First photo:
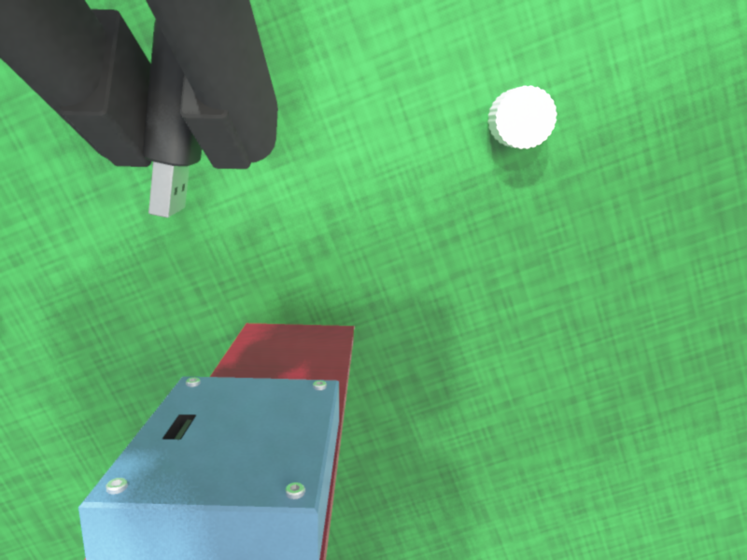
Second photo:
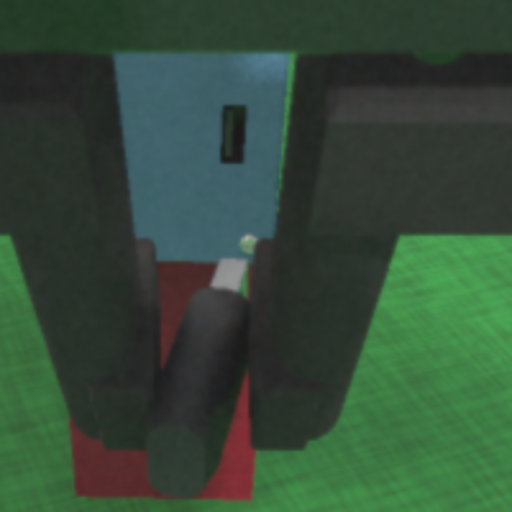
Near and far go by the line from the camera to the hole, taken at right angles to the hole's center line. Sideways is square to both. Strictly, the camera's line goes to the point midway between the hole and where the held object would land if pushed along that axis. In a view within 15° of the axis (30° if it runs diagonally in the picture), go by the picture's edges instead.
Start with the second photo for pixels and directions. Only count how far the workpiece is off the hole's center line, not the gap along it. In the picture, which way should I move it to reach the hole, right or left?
right

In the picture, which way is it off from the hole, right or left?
left

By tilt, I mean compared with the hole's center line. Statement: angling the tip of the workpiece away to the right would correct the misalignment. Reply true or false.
false

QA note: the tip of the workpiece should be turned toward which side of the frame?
Left

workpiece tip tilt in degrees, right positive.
11

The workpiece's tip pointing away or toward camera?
away

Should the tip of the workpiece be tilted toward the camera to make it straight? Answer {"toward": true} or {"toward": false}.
{"toward": true}

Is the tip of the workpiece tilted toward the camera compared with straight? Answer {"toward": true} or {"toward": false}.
{"toward": false}
